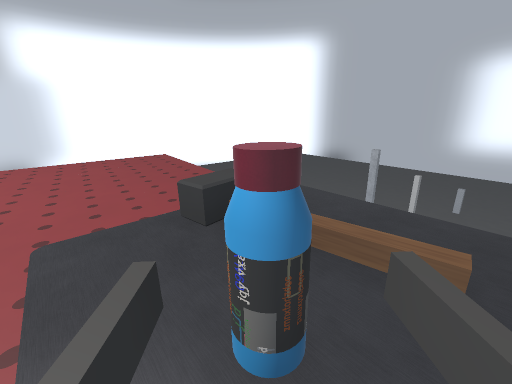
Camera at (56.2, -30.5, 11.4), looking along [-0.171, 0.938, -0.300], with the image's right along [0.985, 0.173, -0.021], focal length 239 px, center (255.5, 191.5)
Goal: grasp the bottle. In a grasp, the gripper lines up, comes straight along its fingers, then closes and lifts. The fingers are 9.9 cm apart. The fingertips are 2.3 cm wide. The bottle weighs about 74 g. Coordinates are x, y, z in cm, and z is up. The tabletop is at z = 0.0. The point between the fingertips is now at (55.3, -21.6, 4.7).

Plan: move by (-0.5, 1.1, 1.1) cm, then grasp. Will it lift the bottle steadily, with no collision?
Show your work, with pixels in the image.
Open fingertips: (159, 246) and (368, 239)
Their height above the table: 5.7 cm
Way in: clear.
The fingers overlap it by 2.2 cm from their tips.
Width at the pads: 3.7 cm
Once gripped, the pads press on it head-on.
Weight: about 74 g
Center of mass: (268, 265)
The pads can hold that.
Answer: Yes.
